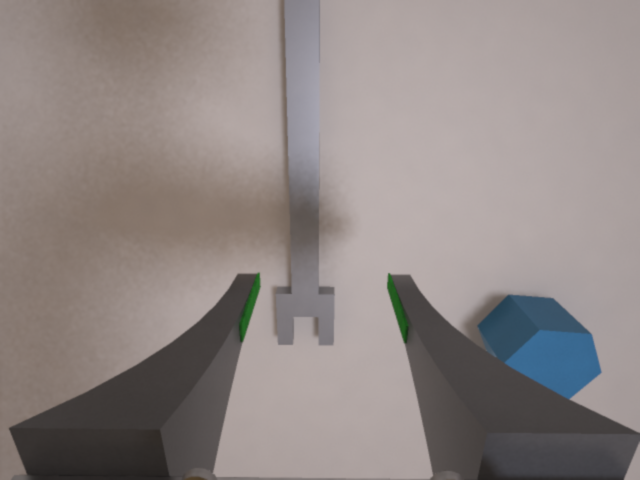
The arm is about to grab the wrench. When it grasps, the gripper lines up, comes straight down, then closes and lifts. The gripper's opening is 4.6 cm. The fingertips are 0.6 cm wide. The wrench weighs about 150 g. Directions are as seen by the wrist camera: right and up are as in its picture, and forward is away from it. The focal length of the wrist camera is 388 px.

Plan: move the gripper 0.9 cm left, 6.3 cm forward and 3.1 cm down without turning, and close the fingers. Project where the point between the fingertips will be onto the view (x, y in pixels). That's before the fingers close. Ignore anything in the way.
(304, 327)

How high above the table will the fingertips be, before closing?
0.4 cm

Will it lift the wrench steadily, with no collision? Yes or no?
Yes
